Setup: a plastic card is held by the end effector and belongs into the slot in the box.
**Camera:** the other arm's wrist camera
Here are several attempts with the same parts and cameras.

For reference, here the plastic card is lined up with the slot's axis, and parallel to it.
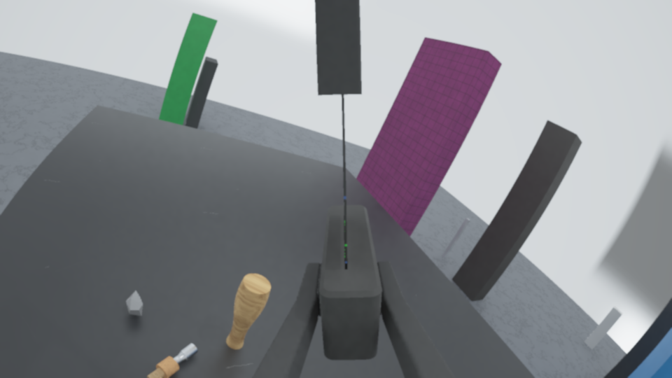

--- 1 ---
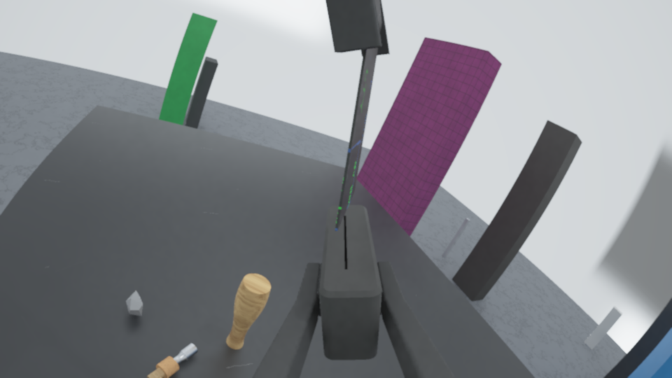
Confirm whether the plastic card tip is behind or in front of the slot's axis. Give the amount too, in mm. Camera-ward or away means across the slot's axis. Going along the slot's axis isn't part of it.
10 mm in front
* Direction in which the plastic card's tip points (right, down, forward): [-0.15, 0.95, 0.26]

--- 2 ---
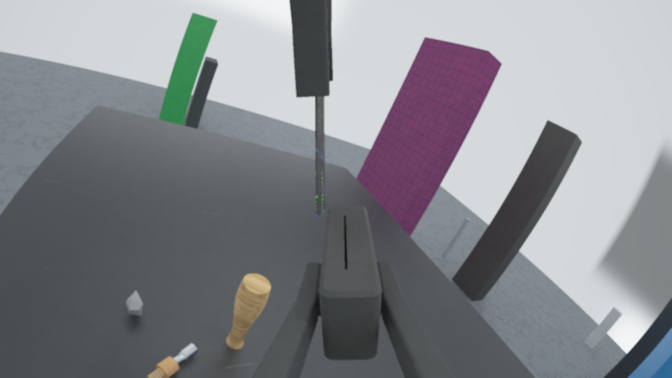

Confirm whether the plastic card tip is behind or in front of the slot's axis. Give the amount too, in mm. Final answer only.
12 mm behind
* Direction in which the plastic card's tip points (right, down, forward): [0.01, 1.00, 0.00]
